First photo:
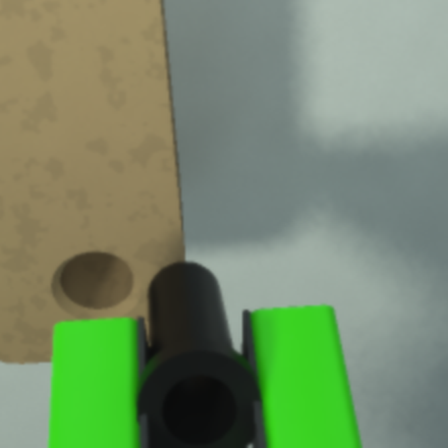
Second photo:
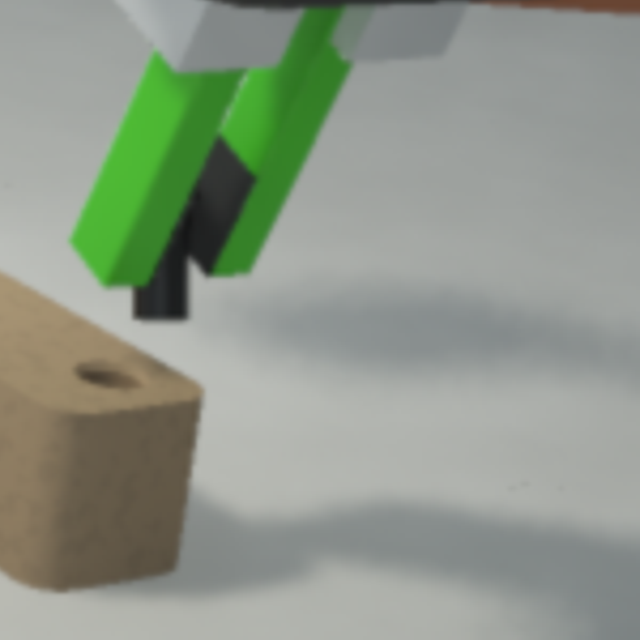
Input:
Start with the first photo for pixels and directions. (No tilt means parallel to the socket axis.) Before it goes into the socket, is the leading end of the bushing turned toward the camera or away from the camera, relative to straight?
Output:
away
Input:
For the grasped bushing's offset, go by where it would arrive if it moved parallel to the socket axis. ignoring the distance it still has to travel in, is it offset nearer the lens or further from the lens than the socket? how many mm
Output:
nearer the lens, 5 mm
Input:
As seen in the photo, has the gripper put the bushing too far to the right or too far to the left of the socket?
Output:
It has put it too far to the right.
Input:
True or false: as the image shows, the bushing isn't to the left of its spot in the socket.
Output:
True
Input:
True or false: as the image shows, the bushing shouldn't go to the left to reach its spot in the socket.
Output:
False
